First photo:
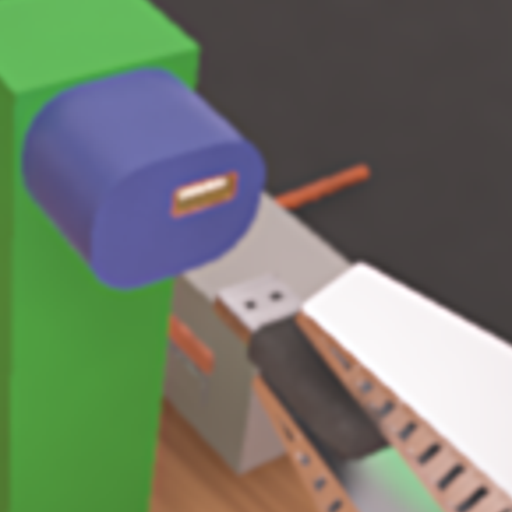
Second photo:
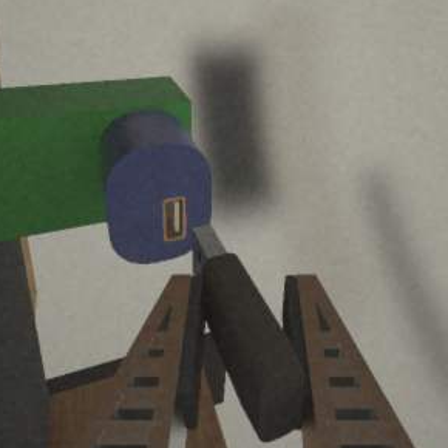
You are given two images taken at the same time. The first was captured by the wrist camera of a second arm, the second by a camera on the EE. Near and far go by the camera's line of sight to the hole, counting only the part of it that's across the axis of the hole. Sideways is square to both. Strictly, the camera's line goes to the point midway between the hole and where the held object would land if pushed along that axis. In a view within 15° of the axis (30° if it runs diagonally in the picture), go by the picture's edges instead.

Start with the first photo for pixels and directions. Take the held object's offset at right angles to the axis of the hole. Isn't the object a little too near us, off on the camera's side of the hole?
Yes
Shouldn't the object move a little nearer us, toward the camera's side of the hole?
No
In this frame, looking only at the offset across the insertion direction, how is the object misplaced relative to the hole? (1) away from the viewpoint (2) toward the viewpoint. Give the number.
2
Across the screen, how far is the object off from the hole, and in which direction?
7.3 mm to the left
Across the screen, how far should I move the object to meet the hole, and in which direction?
7.3 mm to the right
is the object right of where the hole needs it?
no
